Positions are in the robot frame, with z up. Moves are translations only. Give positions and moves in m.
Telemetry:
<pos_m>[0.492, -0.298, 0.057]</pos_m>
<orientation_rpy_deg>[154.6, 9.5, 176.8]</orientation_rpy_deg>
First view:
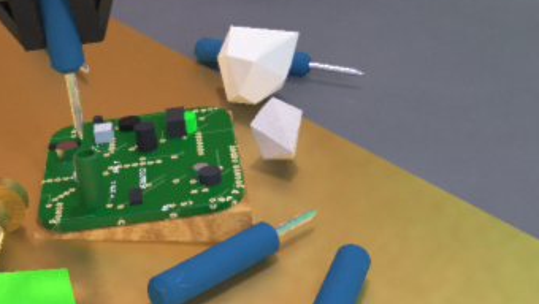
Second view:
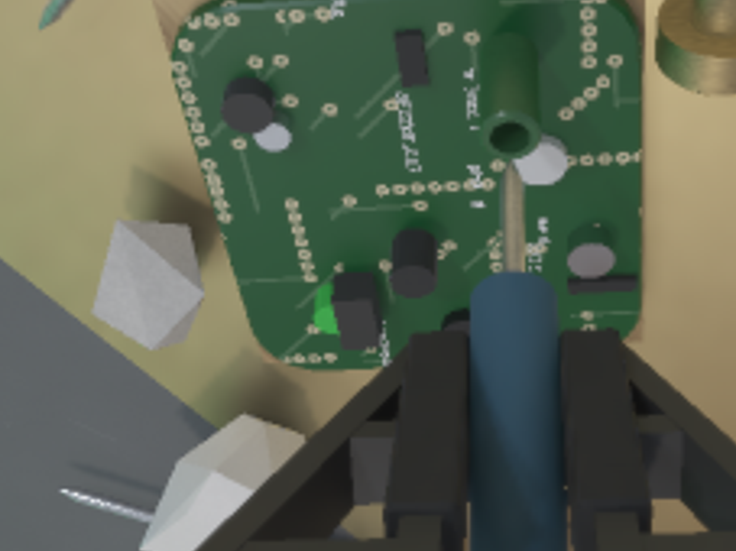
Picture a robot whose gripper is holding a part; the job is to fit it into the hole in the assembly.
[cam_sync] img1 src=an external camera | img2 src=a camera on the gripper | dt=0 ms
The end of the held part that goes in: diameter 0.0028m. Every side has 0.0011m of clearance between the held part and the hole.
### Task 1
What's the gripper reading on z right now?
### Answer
0.057
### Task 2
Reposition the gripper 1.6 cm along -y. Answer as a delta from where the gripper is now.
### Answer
[0.000, -0.016, 0.000]
